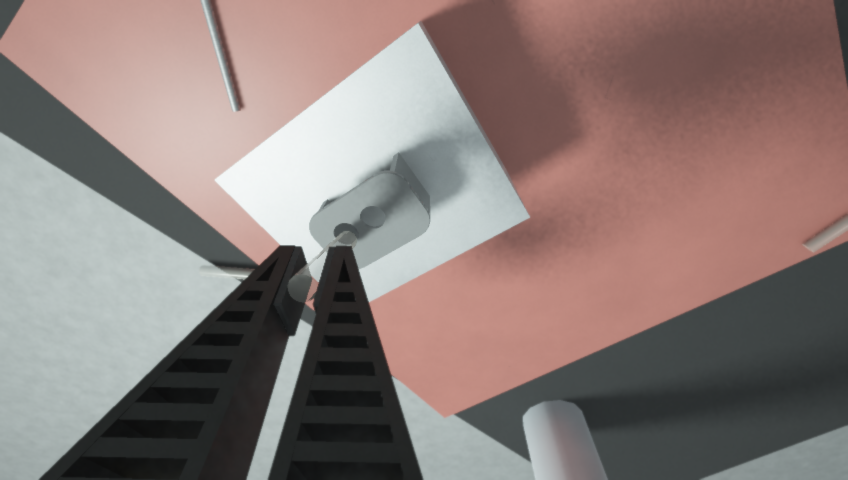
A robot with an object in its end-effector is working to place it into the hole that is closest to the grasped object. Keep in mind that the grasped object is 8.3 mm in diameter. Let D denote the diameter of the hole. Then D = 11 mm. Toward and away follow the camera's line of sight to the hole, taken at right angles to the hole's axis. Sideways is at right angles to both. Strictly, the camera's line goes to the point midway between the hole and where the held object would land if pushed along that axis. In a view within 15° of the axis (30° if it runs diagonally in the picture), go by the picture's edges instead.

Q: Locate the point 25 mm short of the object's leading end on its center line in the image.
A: (333, 255)
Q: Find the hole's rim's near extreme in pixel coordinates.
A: (349, 223)
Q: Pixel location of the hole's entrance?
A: (346, 233)
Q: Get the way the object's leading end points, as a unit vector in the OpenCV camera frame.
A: [0.02, -0.23, 0.97]
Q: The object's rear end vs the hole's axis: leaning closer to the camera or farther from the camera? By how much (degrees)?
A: 17 degrees closer
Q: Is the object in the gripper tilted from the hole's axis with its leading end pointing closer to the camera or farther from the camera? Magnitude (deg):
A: 17 degrees farther
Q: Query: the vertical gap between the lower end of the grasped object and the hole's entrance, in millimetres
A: 3.0
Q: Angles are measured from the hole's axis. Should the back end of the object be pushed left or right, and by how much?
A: Right, 7°
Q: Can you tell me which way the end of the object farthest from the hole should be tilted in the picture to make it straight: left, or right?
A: Right
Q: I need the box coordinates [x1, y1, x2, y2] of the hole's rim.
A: [333, 222, 358, 244]
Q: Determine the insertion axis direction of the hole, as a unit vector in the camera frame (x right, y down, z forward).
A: [0.01, -0.52, 0.85]
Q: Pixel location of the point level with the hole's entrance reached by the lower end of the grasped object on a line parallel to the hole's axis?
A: (349, 236)
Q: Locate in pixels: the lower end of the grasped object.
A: (347, 239)
